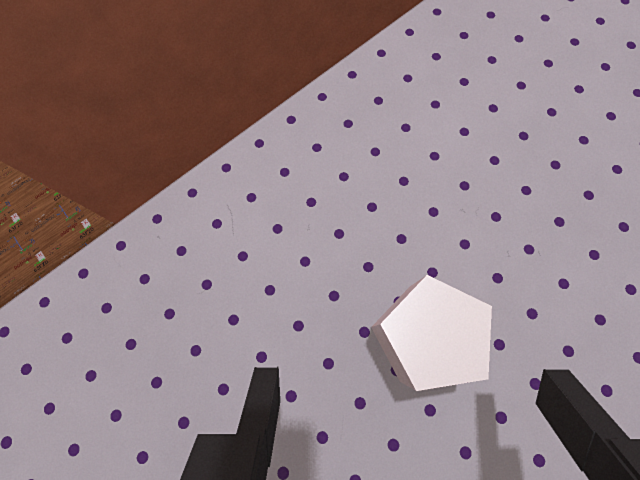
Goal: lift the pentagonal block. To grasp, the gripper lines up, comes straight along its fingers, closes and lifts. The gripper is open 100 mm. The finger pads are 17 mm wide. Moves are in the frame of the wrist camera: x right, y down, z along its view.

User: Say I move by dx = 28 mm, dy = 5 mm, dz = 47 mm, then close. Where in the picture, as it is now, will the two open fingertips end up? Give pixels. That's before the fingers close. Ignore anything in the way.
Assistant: [342, 360] and [540, 361]

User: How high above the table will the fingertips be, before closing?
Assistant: 12 mm

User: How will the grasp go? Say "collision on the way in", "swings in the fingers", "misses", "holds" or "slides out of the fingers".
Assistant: holds

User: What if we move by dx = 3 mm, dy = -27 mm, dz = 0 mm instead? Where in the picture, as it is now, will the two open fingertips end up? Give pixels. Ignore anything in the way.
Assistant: [287, 315] and [547, 316]

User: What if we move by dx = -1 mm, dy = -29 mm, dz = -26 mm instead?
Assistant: [267, 323] and [583, 324]

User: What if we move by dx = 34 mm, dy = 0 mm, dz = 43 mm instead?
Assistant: [355, 352] and [556, 353]
